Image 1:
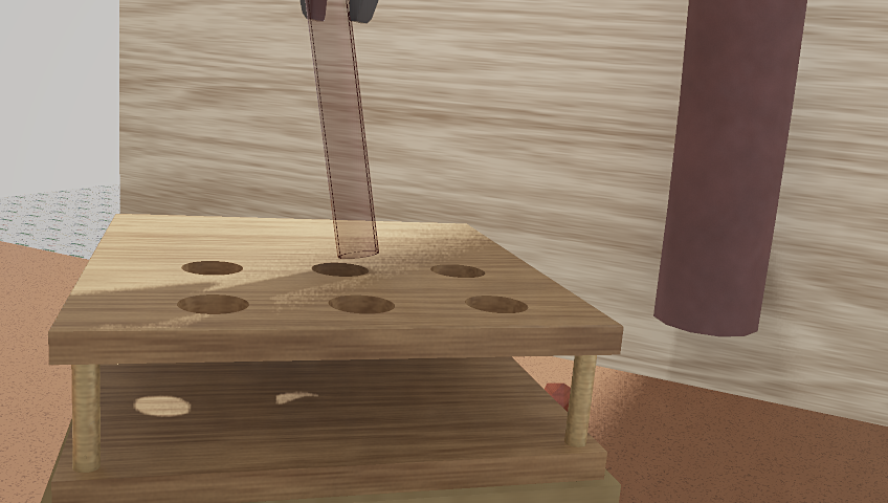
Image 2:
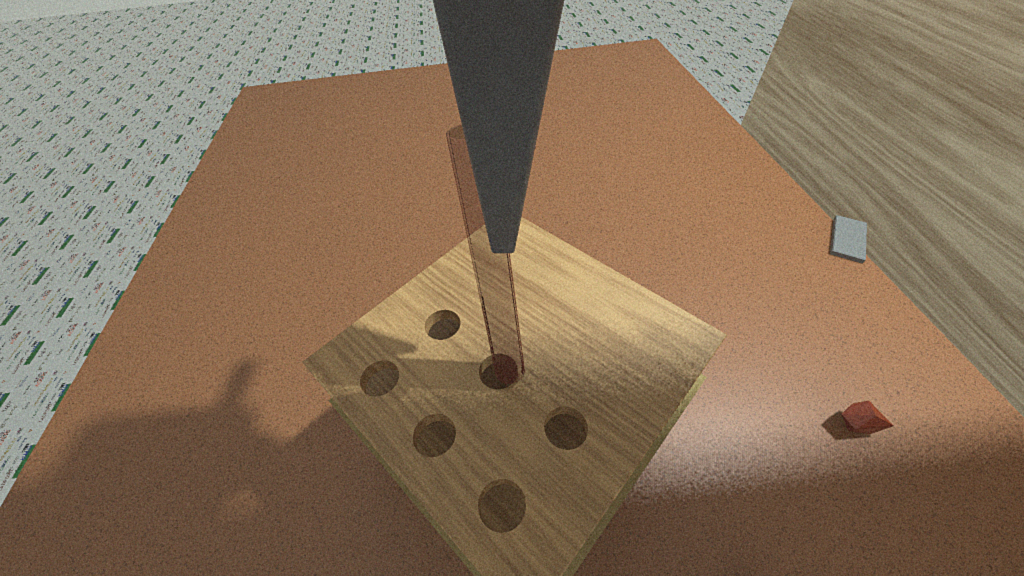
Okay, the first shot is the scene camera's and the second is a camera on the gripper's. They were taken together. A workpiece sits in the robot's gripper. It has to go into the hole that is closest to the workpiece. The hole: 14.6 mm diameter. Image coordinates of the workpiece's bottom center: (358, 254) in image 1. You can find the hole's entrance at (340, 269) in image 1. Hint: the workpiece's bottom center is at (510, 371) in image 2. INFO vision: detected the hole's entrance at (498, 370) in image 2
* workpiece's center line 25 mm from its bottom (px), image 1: (346, 157)
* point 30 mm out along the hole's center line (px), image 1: (346, 151)
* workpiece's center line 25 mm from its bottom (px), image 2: (502, 323)
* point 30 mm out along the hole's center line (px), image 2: (491, 326)
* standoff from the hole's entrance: 4 mm
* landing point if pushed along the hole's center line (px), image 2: (510, 375)
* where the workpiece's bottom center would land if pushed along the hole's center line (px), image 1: (357, 268)

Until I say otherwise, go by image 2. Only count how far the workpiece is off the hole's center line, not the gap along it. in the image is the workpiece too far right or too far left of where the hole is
too far right

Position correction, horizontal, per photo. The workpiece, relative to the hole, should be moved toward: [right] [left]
Left

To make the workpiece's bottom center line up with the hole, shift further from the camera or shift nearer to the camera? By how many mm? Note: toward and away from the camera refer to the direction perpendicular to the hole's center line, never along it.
3 mm further

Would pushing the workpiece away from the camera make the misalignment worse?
No

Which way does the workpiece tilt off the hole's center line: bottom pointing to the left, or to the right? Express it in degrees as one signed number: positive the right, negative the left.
2.0

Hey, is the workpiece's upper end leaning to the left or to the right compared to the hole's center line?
left

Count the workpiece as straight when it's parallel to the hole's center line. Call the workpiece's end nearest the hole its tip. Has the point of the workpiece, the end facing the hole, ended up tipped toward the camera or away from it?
Toward the camera
